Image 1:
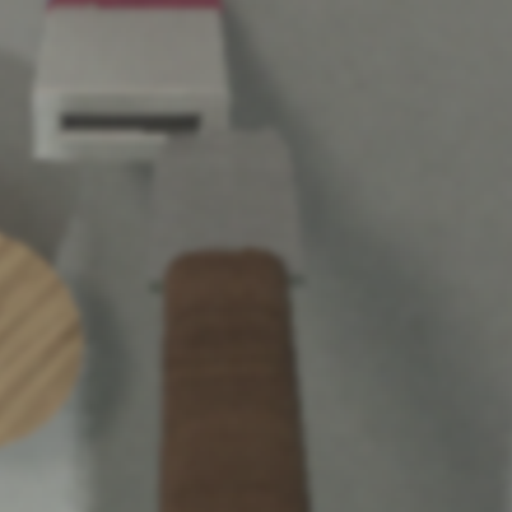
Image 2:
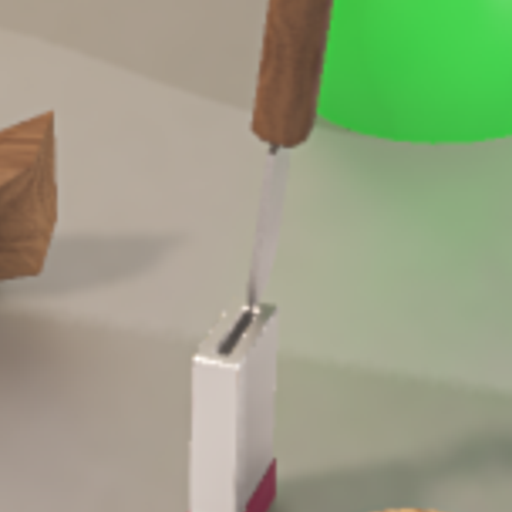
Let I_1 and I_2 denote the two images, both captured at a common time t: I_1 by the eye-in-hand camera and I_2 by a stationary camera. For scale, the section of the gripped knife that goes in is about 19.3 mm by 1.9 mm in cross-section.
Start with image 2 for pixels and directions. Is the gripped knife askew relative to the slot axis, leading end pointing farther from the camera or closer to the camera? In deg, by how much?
farther, 3°
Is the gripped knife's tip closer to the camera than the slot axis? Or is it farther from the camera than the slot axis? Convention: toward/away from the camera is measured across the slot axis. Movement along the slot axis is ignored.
farther
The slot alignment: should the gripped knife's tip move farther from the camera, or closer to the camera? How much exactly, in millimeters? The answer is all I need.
closer, 12.2 mm
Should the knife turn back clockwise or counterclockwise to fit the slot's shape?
clockwise
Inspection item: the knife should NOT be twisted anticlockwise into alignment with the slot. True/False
True
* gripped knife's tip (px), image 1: [221, 133]
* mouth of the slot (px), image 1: [131, 125]
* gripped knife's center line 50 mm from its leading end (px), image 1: [227, 315]
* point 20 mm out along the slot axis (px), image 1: [129, 176]
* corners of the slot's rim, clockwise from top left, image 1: [61, 115], [201, 116], [201, 135], [61, 134]
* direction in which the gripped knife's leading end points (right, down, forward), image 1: [-0.05, -0.37, 0.93]
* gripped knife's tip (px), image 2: [258, 297]
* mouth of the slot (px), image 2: [236, 331]
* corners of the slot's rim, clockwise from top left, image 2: [245, 307], [257, 310], [228, 354], [215, 352]
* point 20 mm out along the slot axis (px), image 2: [239, 251]
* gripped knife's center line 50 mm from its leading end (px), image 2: [286, 102]
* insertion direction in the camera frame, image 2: [-0.07, 0.80, 0.60]
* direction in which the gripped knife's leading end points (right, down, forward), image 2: [-0.16, 0.76, 0.63]
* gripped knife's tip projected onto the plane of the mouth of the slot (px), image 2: [257, 303]
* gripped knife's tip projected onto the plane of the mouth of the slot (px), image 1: [221, 130]
